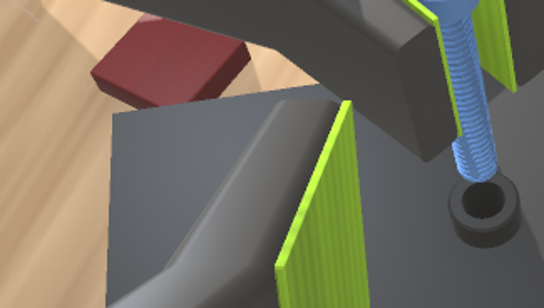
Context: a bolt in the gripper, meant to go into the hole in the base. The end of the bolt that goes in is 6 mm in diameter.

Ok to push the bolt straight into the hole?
Yes. It's lined up and straight, so guide it straight in.

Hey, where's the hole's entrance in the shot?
(483, 200)

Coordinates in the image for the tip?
(477, 166)

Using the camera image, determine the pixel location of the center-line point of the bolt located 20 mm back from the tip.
(461, 83)

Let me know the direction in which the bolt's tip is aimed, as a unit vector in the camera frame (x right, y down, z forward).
[0.04, 0.51, 0.86]

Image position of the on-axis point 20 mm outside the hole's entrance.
(467, 123)

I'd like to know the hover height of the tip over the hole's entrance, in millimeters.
8.8

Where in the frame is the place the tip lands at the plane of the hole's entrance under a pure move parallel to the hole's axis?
(484, 198)
